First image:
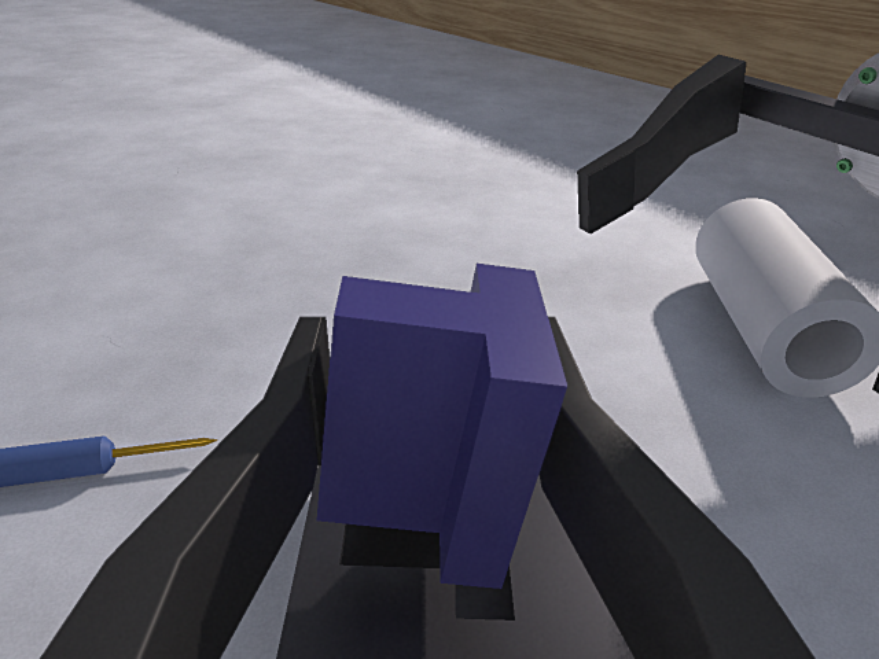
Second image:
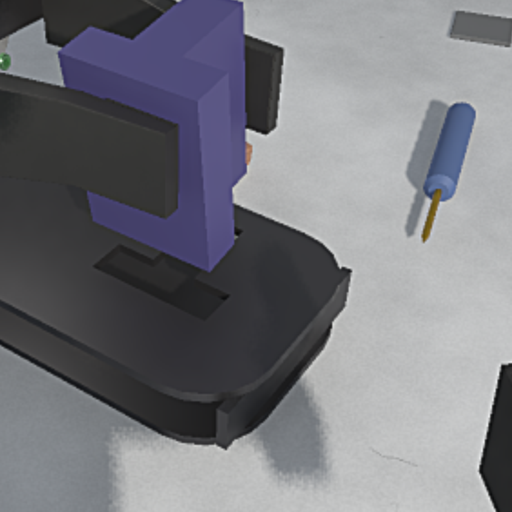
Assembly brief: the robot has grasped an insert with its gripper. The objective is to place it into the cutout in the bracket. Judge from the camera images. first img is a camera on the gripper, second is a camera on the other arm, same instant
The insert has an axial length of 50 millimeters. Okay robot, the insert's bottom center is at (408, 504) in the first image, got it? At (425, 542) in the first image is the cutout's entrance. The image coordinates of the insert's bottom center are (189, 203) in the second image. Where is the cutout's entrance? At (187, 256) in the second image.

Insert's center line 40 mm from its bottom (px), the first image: (436, 353)
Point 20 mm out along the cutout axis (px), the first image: (428, 479)
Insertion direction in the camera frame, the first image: [-0.03, 0.85, 0.53]
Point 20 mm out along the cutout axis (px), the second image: (186, 196)
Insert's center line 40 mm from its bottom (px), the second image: (177, 72)
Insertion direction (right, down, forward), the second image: [-0.02, 0.68, 0.73]
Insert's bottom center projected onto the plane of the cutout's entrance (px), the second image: (189, 245)
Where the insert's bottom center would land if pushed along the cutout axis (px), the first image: (406, 549)

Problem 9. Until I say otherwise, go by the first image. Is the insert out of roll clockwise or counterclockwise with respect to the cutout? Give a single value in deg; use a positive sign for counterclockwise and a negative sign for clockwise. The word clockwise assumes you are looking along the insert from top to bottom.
1

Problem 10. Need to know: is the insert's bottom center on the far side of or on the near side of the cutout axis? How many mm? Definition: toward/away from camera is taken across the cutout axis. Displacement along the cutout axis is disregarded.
Near side, 2 mm

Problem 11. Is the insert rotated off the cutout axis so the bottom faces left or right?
Left

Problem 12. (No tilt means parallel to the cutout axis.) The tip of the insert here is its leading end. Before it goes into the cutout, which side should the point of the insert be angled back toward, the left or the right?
It should be angled back toward the right.

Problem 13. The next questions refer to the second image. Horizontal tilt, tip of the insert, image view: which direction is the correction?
Left

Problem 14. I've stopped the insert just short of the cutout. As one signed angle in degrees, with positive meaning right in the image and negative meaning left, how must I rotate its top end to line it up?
4°
